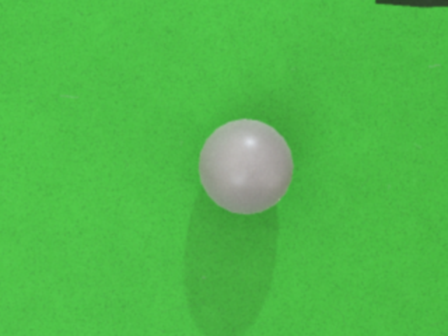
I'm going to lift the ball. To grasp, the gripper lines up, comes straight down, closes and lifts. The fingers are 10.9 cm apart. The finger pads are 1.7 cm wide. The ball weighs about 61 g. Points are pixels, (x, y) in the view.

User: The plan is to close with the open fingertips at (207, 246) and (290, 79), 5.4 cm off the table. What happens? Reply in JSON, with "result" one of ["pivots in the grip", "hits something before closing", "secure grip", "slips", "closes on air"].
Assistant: {"result": "slips"}
